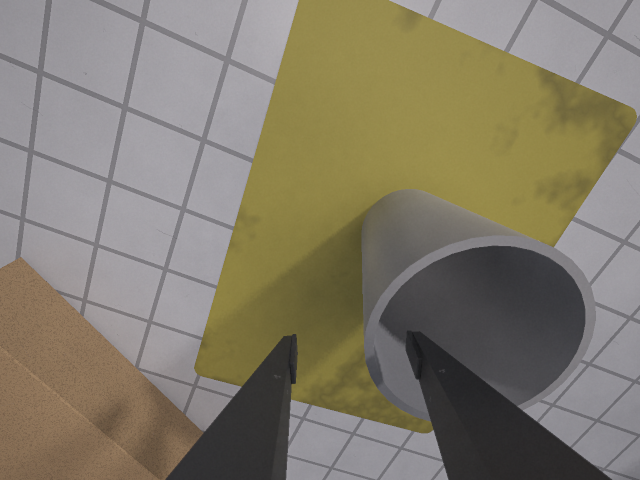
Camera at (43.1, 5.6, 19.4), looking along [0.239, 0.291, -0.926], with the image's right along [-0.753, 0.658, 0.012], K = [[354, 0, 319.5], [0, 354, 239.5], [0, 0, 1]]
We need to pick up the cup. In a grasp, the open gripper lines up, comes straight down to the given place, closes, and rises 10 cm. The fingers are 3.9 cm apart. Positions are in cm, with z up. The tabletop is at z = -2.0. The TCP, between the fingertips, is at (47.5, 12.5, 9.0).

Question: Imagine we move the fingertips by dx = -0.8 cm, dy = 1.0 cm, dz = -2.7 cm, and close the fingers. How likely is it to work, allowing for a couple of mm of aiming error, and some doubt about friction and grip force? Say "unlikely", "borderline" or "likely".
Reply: likely
